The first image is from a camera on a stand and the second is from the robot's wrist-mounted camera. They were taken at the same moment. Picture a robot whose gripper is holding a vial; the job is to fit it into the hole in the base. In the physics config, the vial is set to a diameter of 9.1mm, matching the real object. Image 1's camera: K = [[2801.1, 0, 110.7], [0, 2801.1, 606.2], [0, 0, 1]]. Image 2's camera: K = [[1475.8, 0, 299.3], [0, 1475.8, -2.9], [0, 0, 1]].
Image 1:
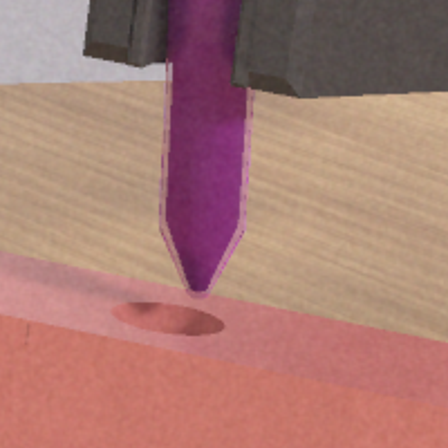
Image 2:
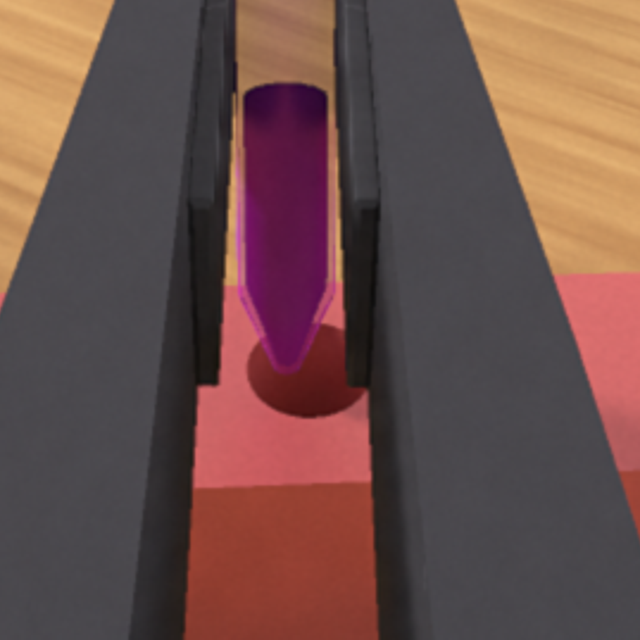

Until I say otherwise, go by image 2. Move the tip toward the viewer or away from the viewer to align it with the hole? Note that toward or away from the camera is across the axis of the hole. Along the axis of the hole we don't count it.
Away

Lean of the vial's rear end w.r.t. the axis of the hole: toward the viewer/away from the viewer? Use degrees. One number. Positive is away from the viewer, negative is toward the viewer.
17

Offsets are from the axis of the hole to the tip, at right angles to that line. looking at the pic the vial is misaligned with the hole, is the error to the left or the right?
to the left

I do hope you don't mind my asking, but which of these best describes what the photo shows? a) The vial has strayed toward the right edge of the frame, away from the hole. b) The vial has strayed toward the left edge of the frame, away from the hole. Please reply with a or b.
b
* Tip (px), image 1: [197, 293]
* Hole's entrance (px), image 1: [167, 318]
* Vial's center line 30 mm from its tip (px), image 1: [212, 34]
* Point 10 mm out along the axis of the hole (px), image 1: [180, 226]
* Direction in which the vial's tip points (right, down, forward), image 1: [-0.03, 0.79, 0.61]
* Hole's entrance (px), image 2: [309, 368]
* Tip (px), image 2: [286, 368]
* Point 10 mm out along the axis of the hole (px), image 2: [310, 294]
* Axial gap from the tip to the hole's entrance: 2.7 mm
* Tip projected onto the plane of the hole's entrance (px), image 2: [286, 387]
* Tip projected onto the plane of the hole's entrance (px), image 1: [194, 318]
